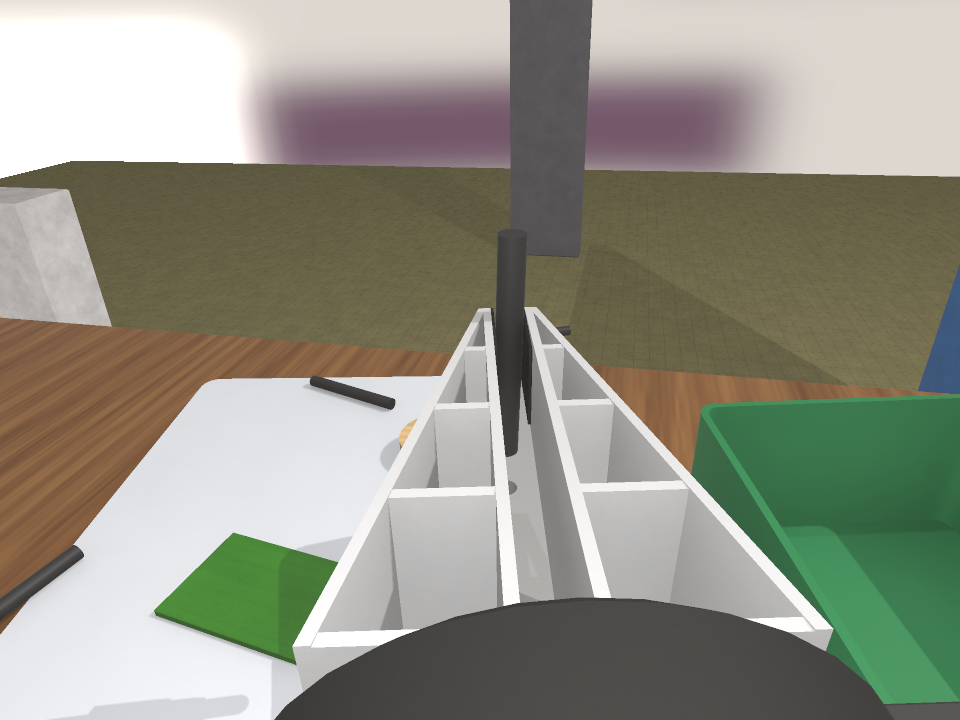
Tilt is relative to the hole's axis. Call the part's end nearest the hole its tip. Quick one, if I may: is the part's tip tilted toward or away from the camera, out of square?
Away
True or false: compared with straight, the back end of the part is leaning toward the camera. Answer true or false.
true
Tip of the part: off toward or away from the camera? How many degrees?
Away, 2°
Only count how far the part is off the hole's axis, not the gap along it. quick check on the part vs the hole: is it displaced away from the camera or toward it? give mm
toward the camera, 8.1 mm
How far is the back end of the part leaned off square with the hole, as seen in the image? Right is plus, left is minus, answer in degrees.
2°
